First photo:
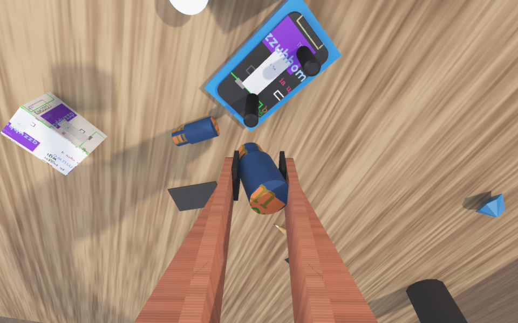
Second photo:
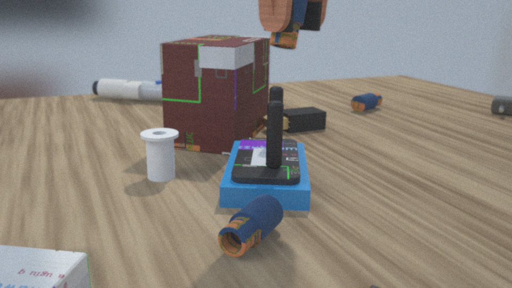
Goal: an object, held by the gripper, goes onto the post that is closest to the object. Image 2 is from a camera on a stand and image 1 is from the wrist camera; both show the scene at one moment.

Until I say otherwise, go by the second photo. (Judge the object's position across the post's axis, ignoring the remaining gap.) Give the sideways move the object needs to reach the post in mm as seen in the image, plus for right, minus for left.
-2.8 mm
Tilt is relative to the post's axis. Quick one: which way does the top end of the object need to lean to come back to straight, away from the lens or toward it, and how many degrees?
Toward the lens, 14°
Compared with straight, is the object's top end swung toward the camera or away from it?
The top end is swung away from the camera.
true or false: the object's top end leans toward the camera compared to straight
false
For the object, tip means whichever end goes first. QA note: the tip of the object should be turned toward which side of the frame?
Right
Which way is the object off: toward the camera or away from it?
Toward the camera, 2.4 mm.
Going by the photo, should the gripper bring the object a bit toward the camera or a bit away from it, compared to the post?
A bit away from the camera, 2.4 mm.
